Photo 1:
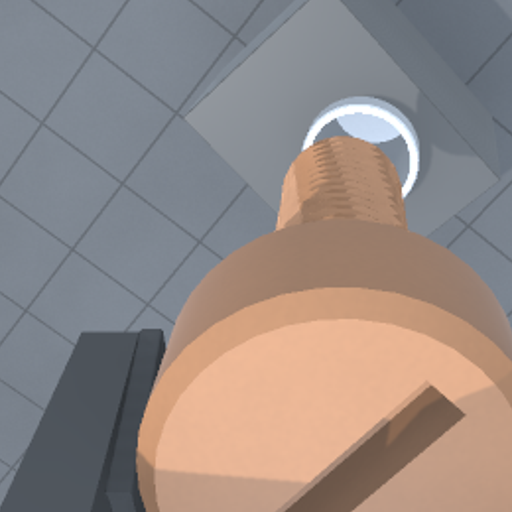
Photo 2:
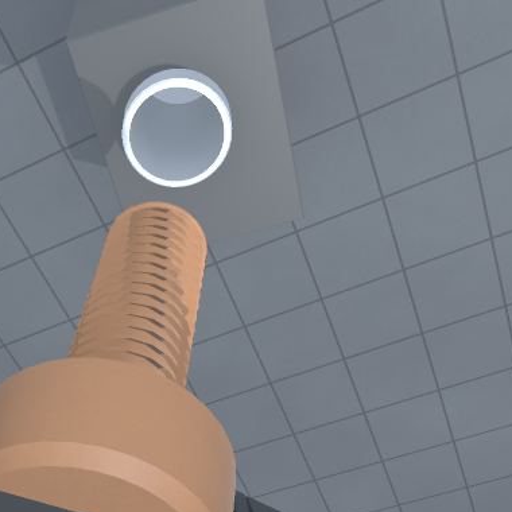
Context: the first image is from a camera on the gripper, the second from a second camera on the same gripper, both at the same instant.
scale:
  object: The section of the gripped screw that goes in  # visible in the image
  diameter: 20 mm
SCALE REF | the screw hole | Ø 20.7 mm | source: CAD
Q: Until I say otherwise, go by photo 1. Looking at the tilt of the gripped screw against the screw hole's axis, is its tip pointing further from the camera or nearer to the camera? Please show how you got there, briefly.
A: If it were straight, the gripped screw would be seen about 22° from end-on
It's seen about 19° from end-on
Its back end leans 22 - 19 = 3° nearer to the camera, so its tip points further from the camera
Final answer: Further

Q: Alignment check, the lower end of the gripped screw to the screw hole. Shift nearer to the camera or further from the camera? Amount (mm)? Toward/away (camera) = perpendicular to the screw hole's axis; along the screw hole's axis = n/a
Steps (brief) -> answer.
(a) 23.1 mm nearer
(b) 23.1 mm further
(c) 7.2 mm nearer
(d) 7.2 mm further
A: Photo 1: tip at (342, 190), screw hole at (359, 162)
Photo 2: tip at (157, 246), screw hole at (176, 135)
Let g be the gap along the axis, d the offset away from photo 1's camera, and s the offset to the right in photo 1
s ≈ -1.7 mm
In photo 1 it looks 5.3 mm out along the axis: 0.34 g + 0.94 d + 0.01 s = 5.3
In photo 2 it looks 20.0 mm out along the axis: 0.39 g - 0.71 d - 0.59 s = 20.0
Solving: g = 35.6 mm, d = -7.2 mm
Final answer: d

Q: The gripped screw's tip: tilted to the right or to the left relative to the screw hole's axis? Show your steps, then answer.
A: Tip at (342, 190)
50 mm back along its center line: (342, 327)
If it were straight, that would be at (302, 337)
The difference has a component of 36.0 px to the right
At about 8.29 px/mm, that's 36.0 / 8.29 = 4.3 mm
Its back end leans asin(4.3 / 50) = 5° that way, so its tip points to the left
Final answer: Left
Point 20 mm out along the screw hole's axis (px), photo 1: (350, 197)
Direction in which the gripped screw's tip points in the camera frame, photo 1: [0.00, -0.39, 0.92]
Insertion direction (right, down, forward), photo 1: [0.10, -0.42, 0.90]
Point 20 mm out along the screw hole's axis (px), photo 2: (175, 177)
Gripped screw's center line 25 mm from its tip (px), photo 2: (139, 317)
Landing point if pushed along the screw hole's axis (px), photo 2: (161, 165)
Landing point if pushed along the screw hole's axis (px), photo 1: (359, 127)

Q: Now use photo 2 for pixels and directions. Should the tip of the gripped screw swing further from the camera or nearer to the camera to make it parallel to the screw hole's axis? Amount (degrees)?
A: Nearer, 1°
